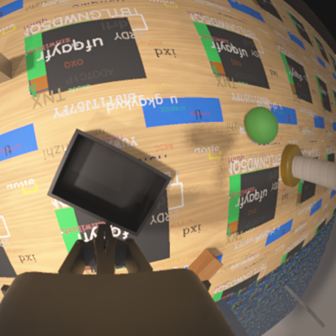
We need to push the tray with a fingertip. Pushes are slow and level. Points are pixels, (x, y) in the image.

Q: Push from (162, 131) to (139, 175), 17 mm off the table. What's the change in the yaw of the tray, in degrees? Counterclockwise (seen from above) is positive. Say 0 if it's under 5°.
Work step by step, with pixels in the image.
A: In the image, it goes mostly down.
The center of mass is at (108, 181).
The push's line passes right of the center of mass.
Pushing down, right of the center of mass, turns it clockwise.
Answer: -18
